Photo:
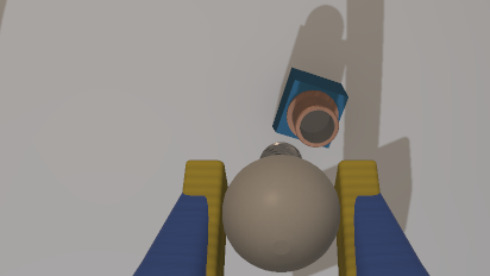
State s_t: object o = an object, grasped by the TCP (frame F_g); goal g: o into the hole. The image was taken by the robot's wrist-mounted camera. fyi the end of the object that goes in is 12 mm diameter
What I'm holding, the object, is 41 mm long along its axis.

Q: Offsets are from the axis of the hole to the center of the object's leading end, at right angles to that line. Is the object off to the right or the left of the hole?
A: It's off to the left.
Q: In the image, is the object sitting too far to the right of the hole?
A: No
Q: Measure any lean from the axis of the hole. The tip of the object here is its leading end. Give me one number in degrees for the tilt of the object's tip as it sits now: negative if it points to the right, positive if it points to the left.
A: -5°
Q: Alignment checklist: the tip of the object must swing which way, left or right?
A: left
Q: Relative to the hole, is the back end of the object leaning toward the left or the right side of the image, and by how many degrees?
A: Toward the left side, 5 degrees
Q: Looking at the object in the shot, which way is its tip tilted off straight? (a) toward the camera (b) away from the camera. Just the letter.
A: a
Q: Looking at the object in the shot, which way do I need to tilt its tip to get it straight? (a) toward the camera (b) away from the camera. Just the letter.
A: b
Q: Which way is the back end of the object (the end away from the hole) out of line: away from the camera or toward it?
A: Away from the camera
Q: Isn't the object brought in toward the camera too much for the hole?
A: Yes
